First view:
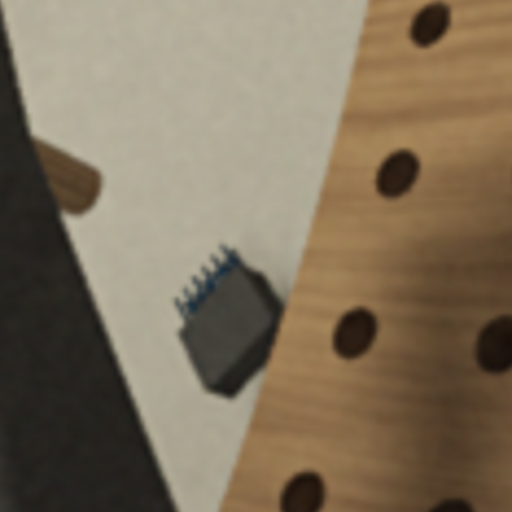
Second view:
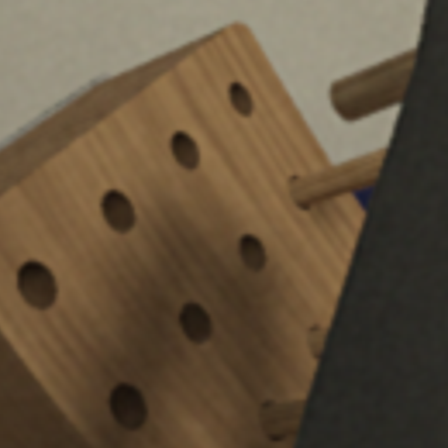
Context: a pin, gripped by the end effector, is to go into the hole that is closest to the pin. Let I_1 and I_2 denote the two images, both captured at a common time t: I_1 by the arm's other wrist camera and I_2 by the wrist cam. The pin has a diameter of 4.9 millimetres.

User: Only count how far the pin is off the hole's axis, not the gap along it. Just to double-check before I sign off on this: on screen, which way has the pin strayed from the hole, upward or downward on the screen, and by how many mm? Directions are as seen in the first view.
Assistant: Upward, 1 mm
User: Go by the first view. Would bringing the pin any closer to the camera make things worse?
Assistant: No
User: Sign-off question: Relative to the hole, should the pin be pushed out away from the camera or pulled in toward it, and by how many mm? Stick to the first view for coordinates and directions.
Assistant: In toward the camera, 3 mm
